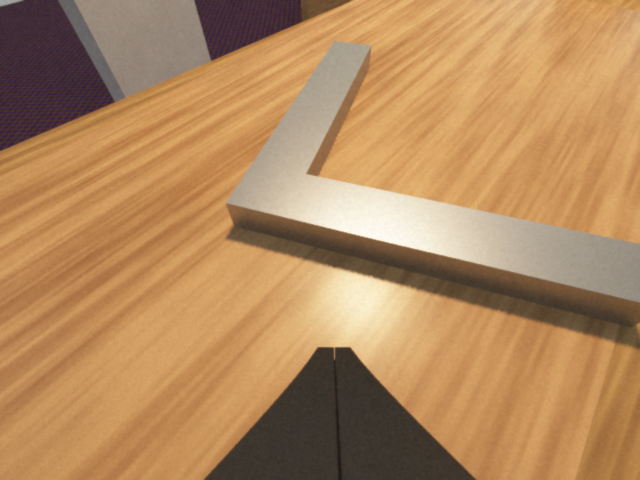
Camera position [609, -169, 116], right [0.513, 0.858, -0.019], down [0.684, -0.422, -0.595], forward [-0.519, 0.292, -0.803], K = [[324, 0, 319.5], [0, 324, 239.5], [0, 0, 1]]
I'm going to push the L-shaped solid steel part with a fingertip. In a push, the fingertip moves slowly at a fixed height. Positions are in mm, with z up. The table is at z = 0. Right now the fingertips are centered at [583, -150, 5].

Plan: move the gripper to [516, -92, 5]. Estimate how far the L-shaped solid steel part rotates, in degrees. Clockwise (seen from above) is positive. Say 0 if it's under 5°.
0

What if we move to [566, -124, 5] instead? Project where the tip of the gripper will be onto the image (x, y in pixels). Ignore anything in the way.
[368, 284]

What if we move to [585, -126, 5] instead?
[394, 329]

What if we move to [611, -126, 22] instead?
[466, 385]

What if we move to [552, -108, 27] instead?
[386, 208]

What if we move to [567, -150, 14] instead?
[309, 311]

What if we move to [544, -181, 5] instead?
[204, 311]
